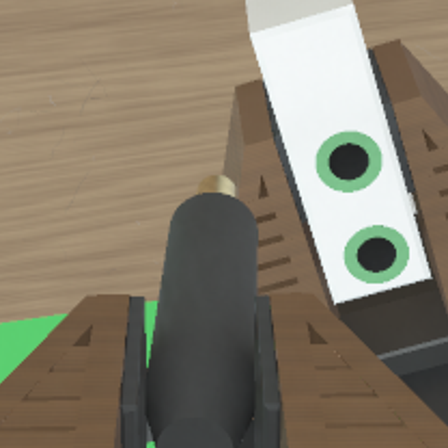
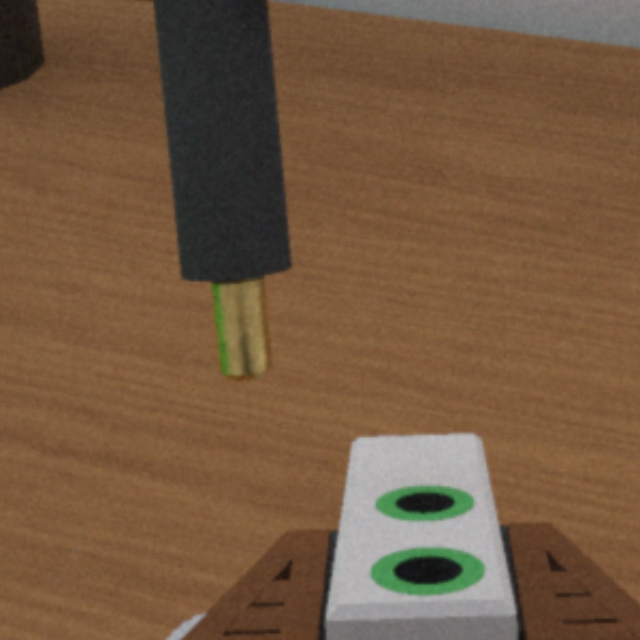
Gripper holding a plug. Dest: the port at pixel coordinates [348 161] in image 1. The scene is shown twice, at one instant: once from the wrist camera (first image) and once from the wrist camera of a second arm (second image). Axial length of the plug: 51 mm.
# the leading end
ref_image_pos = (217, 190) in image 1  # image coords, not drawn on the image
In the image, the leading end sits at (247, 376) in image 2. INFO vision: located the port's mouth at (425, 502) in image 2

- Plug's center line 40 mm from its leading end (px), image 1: (201, 377)
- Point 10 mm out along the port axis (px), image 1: (357, 195)
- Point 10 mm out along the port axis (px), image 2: (422, 404)
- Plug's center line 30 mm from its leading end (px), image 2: (219, 87)
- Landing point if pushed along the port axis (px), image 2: (251, 483)
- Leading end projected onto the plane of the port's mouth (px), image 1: (215, 152)
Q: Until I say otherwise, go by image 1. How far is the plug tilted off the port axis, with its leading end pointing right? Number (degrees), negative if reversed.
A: 3
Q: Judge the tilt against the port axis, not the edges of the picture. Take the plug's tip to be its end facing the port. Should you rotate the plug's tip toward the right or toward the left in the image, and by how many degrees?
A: Toward the left, 3°
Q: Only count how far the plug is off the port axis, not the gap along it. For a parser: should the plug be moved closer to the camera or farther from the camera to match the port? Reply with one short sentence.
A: It should be moved farther from the camera.
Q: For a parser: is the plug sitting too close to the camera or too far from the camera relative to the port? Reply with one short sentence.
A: It is too close to the camera.
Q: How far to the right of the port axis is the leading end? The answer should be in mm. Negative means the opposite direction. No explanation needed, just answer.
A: -18.9
